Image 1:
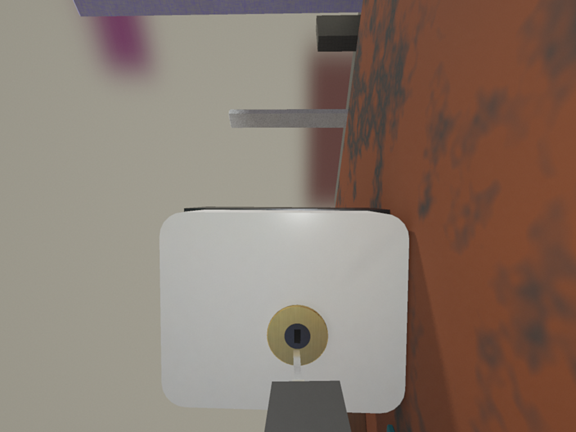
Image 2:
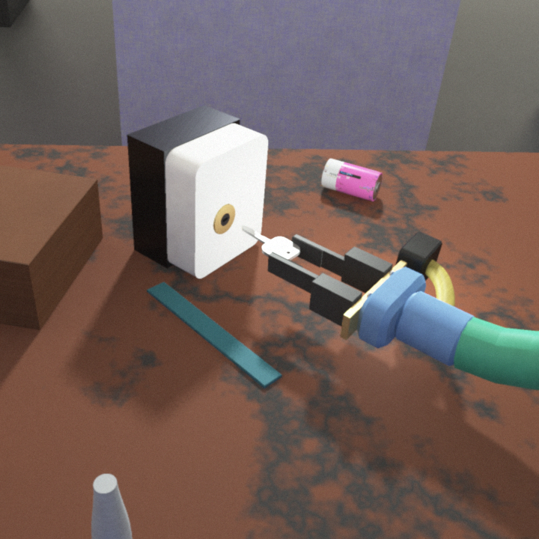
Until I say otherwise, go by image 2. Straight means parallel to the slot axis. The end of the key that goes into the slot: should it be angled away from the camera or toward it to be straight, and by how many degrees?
Toward the camera, 2°
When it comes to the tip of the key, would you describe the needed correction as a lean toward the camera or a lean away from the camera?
Toward
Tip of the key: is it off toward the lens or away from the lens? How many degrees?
Away from the lens, 2°
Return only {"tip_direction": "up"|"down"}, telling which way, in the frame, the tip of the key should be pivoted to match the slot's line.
{"tip_direction": "down"}
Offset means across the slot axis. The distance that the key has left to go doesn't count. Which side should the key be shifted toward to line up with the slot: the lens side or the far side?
the lens side
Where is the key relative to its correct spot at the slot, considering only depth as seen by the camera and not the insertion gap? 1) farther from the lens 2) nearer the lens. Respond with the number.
1
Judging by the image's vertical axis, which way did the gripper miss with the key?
Up
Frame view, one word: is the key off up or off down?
up
